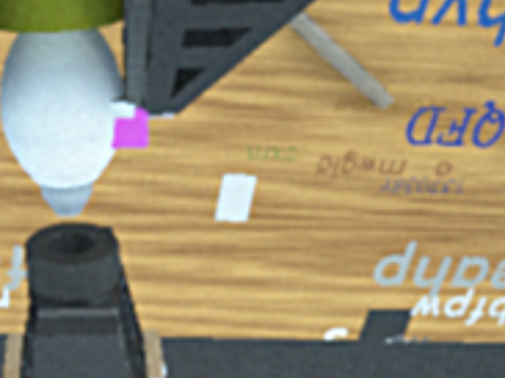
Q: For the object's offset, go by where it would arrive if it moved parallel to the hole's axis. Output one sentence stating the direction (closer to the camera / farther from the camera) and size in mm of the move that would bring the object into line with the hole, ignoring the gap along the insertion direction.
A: Move it 11.4 mm farther from the camera.

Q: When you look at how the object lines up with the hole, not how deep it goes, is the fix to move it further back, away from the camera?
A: Yes

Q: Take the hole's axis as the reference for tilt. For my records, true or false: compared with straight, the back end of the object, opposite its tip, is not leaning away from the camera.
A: False

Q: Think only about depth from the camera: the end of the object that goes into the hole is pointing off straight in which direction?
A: Toward the camera
